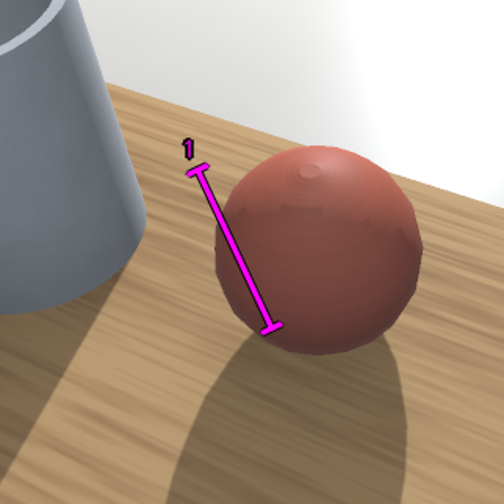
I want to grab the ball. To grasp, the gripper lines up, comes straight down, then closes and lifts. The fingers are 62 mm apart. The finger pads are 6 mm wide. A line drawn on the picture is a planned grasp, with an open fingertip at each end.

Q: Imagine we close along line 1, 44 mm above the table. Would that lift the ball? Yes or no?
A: No
